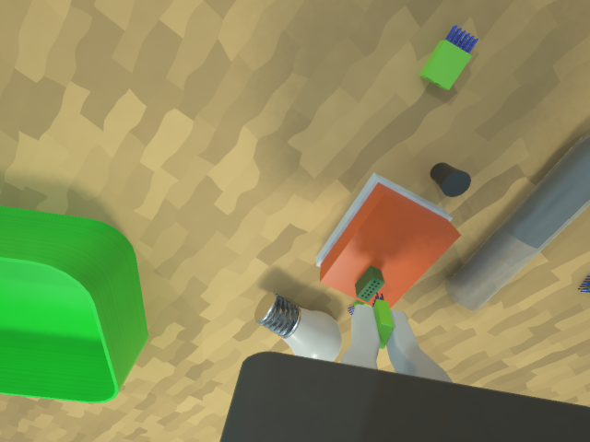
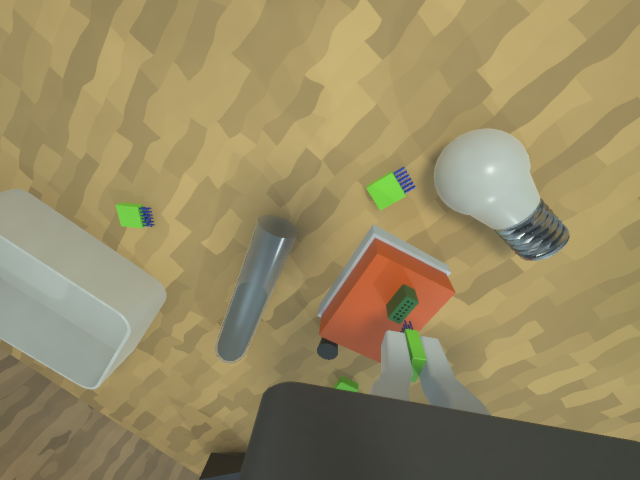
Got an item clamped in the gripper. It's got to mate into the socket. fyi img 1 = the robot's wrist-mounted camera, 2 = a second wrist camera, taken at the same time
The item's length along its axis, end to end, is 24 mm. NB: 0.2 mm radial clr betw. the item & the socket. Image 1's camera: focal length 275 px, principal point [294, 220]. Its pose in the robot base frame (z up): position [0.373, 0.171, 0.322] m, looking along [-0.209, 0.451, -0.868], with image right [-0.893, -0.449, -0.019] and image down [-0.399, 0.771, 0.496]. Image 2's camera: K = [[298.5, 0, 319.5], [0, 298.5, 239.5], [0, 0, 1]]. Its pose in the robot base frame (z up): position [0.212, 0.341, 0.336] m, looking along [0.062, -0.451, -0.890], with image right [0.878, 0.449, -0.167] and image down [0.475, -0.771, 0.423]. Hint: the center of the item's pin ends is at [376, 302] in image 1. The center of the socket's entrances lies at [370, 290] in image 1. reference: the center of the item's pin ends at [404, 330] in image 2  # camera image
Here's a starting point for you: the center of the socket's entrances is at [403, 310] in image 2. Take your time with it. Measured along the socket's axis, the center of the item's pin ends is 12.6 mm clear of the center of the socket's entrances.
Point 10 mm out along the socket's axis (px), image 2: [406, 323]
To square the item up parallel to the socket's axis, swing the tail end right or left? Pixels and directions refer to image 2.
Left
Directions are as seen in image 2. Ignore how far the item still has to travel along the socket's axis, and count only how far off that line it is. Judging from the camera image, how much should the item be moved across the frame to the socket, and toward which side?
1.7 mm toward the right
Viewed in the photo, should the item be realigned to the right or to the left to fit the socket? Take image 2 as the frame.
Right
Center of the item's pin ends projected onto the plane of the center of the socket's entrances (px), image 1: [372, 287]
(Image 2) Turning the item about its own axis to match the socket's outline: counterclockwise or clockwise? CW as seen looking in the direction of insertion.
Clockwise
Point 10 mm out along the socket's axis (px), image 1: [373, 301]
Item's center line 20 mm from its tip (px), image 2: [412, 362]
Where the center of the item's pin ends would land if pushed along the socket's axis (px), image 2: [400, 313]
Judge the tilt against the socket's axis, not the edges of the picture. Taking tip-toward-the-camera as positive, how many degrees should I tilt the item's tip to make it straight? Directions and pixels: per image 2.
-3 degrees
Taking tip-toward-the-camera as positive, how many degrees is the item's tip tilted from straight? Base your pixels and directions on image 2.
3 degrees
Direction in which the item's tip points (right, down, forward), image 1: [0.14, -0.43, 0.89]
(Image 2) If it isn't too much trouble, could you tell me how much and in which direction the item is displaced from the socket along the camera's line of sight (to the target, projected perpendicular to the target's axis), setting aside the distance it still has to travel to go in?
1.8 mm away from the camera
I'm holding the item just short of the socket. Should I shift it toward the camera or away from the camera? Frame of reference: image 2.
I should shift it toward the camera.
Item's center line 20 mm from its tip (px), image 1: [381, 330]
